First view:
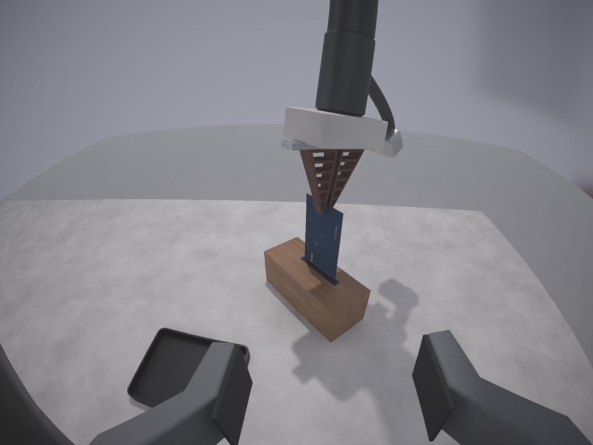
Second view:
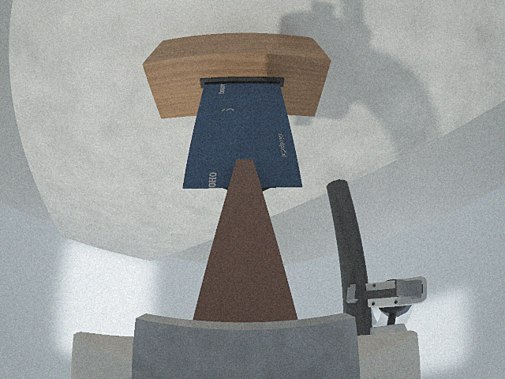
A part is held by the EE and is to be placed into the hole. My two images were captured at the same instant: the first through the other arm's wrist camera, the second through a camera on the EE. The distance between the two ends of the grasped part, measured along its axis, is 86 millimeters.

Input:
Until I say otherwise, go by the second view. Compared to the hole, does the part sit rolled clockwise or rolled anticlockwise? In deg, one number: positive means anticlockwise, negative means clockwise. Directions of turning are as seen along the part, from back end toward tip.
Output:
0.0

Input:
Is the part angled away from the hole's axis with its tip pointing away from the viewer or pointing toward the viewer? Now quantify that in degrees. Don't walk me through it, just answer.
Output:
Away, 0.2°
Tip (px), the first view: x=319, y=267
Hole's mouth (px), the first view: x=319, y=269
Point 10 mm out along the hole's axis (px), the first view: x=319, y=262
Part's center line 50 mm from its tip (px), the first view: x=321, y=232
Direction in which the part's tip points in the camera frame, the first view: [-0.01, 0.85, 0.53]
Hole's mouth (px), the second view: x=242, y=81
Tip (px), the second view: x=241, y=84
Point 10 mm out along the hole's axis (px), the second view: x=242, y=89
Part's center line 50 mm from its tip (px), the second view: x=242, y=130
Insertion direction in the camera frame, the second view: [-0.02, -0.87, 0.49]
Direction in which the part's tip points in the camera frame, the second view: [-0.02, -0.87, 0.49]
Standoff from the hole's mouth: 3 mm
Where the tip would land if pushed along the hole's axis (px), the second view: x=241, y=82
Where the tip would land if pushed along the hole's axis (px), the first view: x=319, y=269

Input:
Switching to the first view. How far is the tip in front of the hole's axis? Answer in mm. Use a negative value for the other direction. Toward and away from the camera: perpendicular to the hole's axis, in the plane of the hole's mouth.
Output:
0
